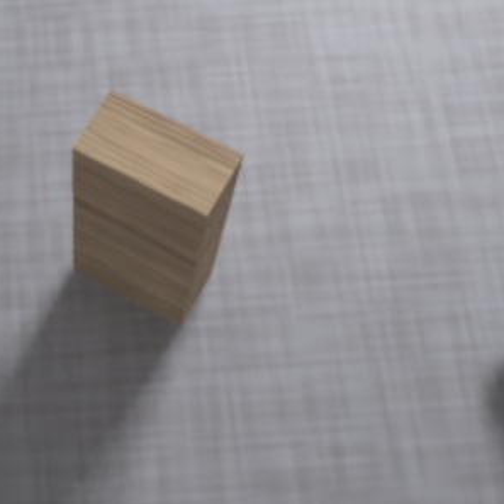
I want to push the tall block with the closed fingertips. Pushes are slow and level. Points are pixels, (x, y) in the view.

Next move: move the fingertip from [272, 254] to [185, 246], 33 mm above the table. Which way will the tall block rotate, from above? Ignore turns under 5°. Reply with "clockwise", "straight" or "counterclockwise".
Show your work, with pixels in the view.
In the view, it goes mostly left.
The center of mass is at [149, 218]. Projected to the push's height, it's at [146, 243].
The push's line passes through the center of mass.
Pushing left, through the center of mass, slides it with almost no turn.
Answer: straight
